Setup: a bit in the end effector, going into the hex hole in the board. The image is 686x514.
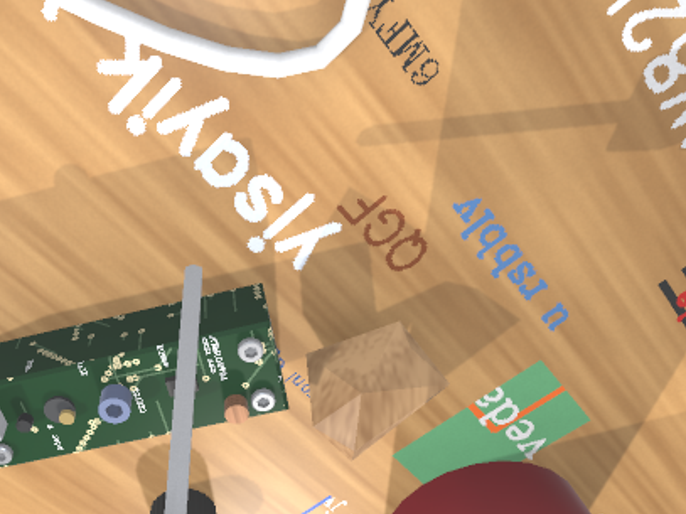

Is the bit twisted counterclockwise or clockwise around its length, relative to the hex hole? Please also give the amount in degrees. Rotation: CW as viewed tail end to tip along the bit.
Hard to tell from this view: somewhere between 19° clockwise and 11° counterclockwise. I'd look again from closer, or from another side.
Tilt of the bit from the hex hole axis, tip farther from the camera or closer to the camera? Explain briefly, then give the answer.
If it were straight, the bit would be seen about 26° from end-on
It's seen about 51° from end-on
Its tail end leans 51 - 26 = 25° farther from the camera, so its tip points closer to the camera
Answer: Closer
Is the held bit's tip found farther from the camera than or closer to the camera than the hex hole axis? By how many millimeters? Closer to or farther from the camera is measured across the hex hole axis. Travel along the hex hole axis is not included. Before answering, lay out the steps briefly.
Tip at (194, 269), hex hole at (114, 411)
Gap along the axis ≈ 3.8 mm
Pushed straight in, it lands at (193, 260)
Its miss has a component of 155.8 px closer to the camera
Scale that way ≈ 4.0 px/mm
Offset = 155.8 / 4.0 = 39.0 mm
Answer: 39.0 mm closer
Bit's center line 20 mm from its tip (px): (187, 359)
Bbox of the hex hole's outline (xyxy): [105, 404, 123, 418]
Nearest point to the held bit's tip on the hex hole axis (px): (112, 421)
